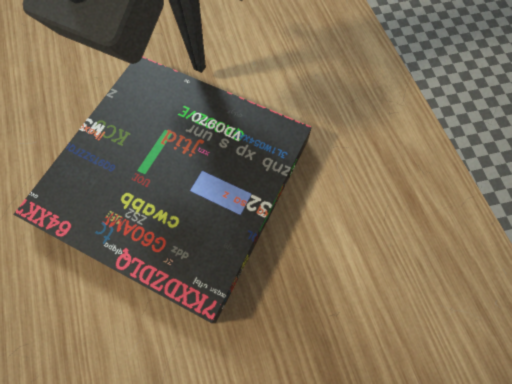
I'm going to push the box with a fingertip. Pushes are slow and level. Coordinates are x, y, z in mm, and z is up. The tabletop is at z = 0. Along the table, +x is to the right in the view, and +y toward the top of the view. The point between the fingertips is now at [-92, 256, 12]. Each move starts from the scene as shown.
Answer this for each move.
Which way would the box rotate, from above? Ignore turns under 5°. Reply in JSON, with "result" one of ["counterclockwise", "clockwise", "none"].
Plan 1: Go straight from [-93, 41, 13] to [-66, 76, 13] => {"result": "counterclockwise"}
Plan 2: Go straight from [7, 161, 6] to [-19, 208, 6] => {"result": "counterclockwise"}
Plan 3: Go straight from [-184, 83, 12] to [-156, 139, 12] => {"result": "clockwise"}
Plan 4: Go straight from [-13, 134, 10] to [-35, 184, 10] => {"result": "counterclockwise"}
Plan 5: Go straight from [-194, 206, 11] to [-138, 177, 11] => {"result": "none"}
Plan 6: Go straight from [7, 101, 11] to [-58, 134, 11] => {"result": "none"}
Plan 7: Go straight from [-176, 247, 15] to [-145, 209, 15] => {"result": "none"}
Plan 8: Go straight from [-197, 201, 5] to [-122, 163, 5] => {"result": "none"}
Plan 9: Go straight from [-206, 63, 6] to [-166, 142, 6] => {"result": "clockwise"}
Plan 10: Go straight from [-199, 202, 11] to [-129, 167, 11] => {"result": "none"}
